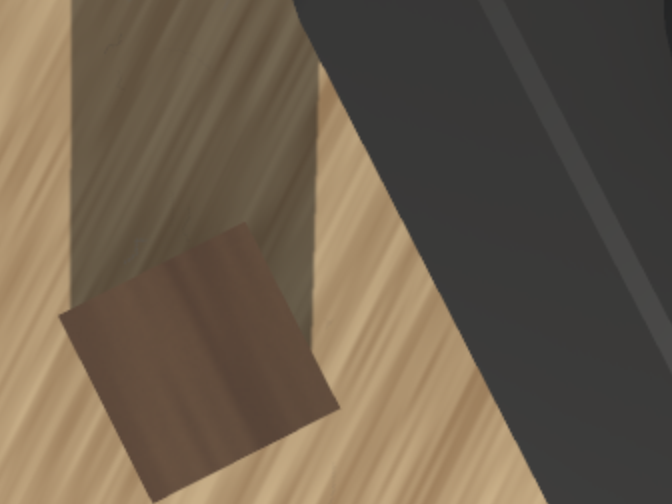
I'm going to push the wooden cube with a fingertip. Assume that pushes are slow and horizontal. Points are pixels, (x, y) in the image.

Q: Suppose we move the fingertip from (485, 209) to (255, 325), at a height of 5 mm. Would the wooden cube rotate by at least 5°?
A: No.
